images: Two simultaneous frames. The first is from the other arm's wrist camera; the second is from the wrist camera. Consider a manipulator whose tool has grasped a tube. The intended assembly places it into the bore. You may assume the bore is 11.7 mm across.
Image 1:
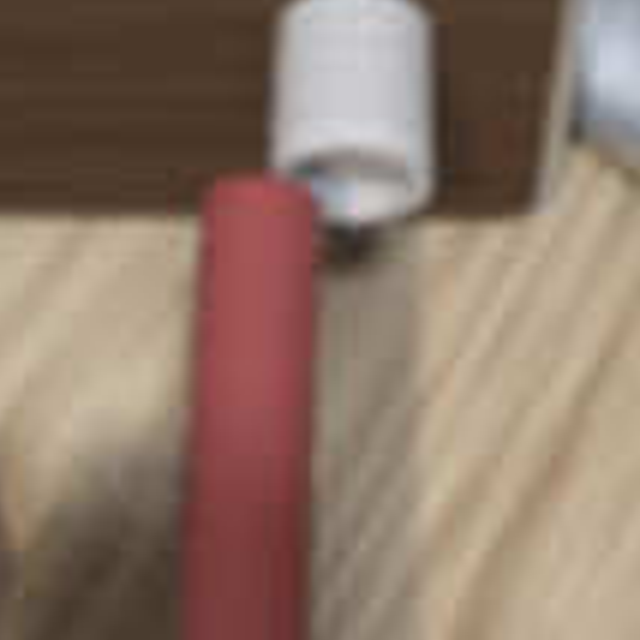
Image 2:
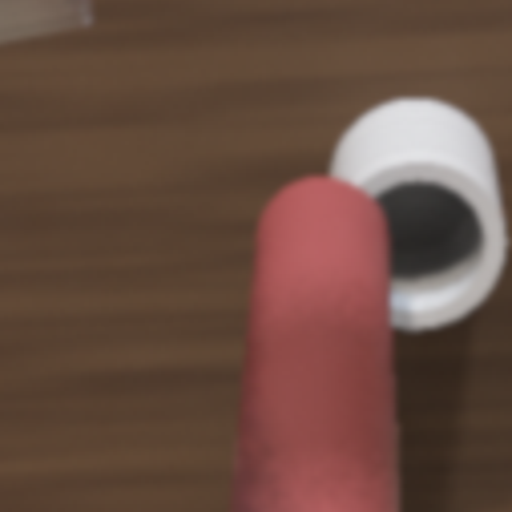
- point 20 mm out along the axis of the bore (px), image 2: (423, 337)
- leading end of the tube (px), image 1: (262, 205)

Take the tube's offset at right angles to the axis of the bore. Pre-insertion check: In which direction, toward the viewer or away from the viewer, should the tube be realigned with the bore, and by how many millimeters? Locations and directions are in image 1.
Away from the viewer, 2 mm

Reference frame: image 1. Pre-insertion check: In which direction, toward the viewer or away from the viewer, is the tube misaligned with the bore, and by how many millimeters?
Toward the viewer, 2 mm
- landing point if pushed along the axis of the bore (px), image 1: (263, 172)
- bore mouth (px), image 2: (416, 246)
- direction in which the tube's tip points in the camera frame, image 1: [0.00, -0.89, 0.45]
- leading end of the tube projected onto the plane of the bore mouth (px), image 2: (322, 226)
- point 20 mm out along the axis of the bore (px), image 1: (345, 384)
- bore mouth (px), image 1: (350, 185)
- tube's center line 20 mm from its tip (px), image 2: (319, 332)
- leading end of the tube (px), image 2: (322, 240)
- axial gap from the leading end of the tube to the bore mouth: 3 mm
